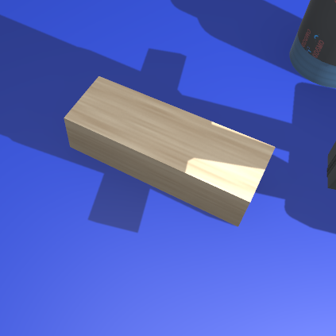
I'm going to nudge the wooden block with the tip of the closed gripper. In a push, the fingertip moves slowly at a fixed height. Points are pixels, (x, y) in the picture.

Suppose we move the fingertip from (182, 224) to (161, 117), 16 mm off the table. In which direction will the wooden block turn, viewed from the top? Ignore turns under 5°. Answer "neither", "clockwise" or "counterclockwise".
counterclockwise
